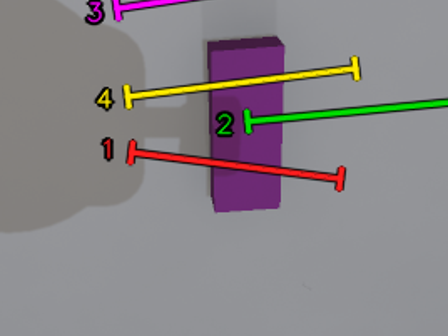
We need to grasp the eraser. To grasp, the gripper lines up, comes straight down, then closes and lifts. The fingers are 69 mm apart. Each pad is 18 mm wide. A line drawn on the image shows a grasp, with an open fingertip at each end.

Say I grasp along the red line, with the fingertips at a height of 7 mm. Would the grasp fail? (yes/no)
no
